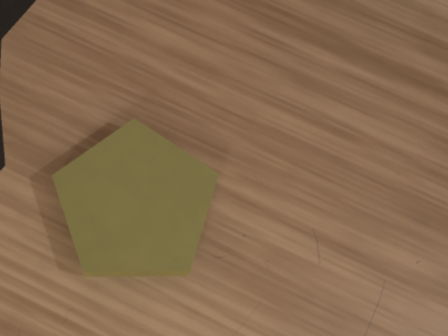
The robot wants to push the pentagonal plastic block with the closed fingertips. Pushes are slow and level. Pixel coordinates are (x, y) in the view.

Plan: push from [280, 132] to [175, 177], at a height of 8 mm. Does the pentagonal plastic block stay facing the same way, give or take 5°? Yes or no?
Yes
